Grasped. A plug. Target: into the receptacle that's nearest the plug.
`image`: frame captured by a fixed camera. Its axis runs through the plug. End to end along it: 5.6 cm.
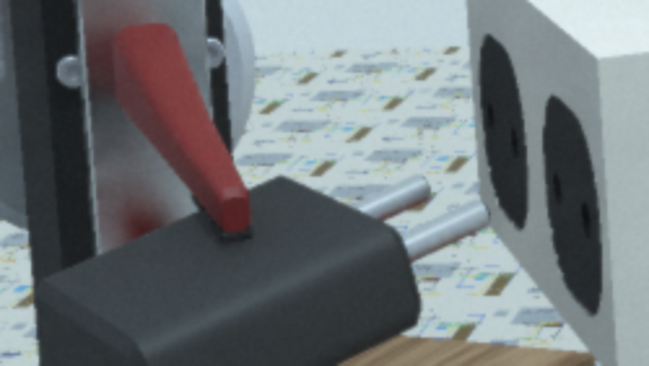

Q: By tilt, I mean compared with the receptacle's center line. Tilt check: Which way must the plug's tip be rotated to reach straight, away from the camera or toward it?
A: The tip must be rotated 12.2° toward the camera.
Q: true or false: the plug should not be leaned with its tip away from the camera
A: true
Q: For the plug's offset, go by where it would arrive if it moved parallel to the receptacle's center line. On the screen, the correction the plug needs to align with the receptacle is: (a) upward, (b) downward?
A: (b) downward
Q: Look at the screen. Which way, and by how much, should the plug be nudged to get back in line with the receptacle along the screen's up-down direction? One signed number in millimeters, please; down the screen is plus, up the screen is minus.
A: +3 mm
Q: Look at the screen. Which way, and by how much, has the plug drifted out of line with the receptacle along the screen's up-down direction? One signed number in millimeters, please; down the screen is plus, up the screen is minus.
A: -3 mm
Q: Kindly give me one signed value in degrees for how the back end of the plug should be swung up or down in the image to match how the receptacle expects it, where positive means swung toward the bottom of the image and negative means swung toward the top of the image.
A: -16.2°
